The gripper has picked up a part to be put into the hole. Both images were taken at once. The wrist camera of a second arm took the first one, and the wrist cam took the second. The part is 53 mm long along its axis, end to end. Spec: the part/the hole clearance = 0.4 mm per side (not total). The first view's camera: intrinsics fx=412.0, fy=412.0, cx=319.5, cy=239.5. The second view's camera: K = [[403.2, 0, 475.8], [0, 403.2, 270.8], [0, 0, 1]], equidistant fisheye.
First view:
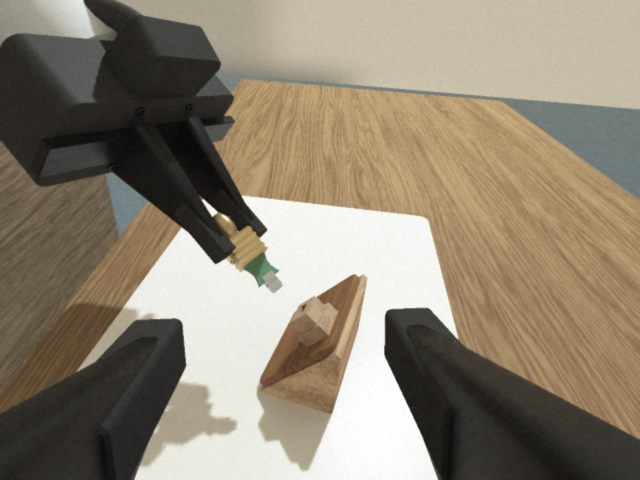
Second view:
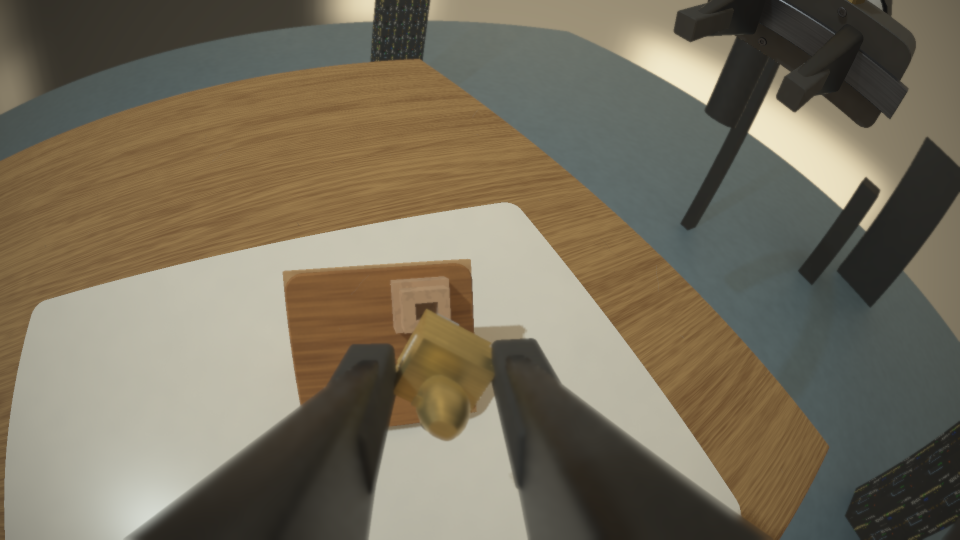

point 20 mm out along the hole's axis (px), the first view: (276, 284)
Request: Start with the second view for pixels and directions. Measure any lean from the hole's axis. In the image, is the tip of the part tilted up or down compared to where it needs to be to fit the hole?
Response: up
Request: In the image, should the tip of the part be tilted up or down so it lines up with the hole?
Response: down
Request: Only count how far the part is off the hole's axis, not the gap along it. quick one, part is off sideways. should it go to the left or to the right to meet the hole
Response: to the left
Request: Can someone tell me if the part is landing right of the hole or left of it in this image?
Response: It's landing right of it.
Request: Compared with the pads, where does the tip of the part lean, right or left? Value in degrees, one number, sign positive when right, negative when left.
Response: 0.0
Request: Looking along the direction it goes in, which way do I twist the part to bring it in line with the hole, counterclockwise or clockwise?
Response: Twist it 31.0° counterclockwise.
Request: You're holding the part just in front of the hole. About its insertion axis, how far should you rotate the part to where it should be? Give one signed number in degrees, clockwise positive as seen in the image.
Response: -31.0°
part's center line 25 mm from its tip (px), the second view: (443, 360)
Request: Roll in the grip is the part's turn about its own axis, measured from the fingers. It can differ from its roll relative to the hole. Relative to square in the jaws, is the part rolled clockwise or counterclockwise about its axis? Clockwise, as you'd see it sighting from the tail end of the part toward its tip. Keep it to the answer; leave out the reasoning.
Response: clockwise
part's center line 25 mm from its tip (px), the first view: (248, 254)
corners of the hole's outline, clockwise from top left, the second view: (415, 303), (437, 301), (438, 318), (416, 320)
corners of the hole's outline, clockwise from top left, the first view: (301, 306), (307, 302), (303, 311), (296, 315)
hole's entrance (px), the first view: (302, 309)
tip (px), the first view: (278, 289)
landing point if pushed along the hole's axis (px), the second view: (432, 312)
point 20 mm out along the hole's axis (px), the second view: (440, 325)
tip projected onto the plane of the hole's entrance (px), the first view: (300, 311)
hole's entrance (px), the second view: (427, 311)
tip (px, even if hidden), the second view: (444, 324)
